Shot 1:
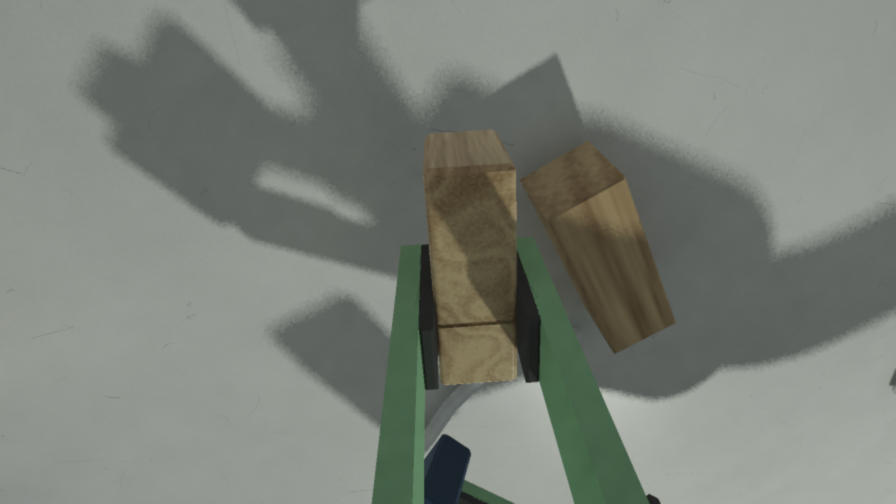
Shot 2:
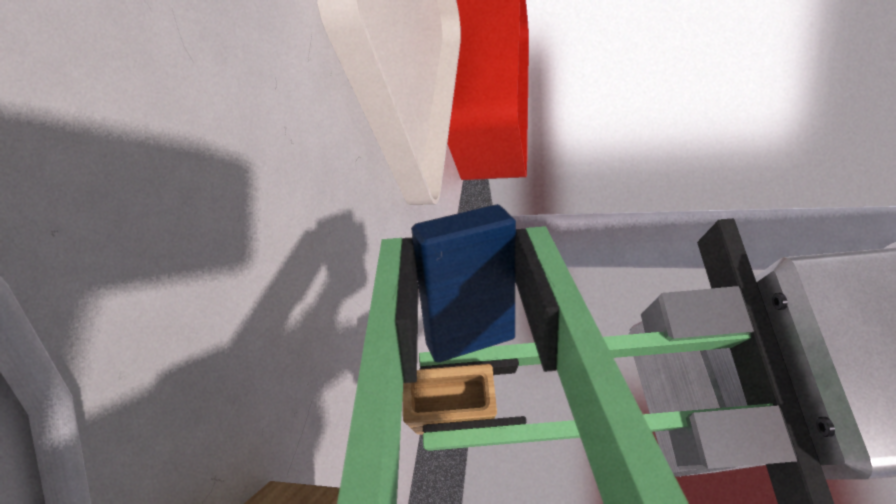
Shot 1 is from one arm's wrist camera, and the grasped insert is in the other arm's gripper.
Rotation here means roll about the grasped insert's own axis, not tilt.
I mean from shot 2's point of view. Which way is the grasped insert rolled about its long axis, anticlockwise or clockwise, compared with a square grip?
anticlockwise
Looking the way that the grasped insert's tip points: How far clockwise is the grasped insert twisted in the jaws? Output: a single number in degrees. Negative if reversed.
-17
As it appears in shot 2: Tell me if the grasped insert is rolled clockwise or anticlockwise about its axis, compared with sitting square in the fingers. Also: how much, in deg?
anticlockwise, 17 deg
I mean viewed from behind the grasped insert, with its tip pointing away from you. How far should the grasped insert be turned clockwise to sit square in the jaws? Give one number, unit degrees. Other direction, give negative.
17
